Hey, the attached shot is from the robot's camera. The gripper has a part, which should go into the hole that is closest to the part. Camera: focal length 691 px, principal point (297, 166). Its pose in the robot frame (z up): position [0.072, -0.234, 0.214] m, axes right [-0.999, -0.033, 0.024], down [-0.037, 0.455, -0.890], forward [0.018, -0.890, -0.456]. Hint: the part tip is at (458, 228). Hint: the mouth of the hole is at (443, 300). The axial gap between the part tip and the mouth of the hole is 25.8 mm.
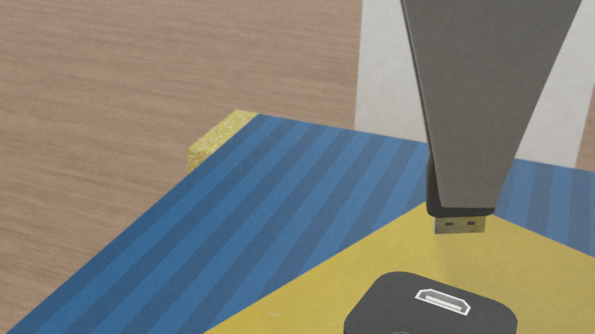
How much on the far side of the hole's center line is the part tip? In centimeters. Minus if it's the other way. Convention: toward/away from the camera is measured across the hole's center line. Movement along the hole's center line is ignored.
0.1
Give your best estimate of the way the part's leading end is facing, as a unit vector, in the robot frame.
[-0.12, -0.25, -0.96]
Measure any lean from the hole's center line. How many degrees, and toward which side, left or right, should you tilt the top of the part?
3.1 degrees, right
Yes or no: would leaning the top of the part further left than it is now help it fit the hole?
no
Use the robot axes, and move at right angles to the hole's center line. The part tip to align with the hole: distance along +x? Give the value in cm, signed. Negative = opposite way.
0.1
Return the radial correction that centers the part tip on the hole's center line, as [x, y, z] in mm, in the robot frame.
[1.1, 0.5, 0.0]
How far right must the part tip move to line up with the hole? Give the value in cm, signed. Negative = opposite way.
-0.1
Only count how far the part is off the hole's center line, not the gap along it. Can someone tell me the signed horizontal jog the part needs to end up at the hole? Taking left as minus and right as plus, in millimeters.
-1 mm
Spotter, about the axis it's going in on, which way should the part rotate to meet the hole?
Clockwise
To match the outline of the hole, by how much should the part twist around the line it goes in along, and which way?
Clockwise, 26.5°.
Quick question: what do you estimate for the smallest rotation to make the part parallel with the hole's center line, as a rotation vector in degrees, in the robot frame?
[15, -7, 0]
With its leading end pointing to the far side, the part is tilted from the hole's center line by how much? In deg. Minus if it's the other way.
16.0
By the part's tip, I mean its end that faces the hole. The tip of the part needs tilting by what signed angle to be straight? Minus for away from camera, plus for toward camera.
+16.0°
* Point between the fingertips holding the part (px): (459, 185)
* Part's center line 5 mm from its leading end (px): (459, 216)
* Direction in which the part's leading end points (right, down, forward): [0.10, 0.74, 0.66]
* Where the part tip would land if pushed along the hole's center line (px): (447, 299)
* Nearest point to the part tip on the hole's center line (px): (454, 228)
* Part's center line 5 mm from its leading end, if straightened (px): (460, 213)
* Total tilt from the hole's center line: 16.3°
